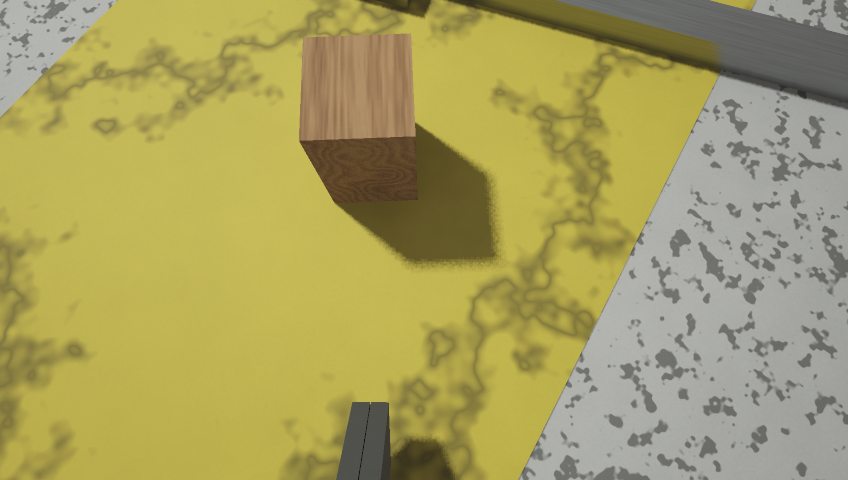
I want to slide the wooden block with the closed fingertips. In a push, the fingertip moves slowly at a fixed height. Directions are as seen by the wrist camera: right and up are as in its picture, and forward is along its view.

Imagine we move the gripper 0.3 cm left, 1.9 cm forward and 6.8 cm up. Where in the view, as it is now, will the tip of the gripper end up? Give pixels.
[370, 172]

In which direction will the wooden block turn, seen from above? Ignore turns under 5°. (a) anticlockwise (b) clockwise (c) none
c
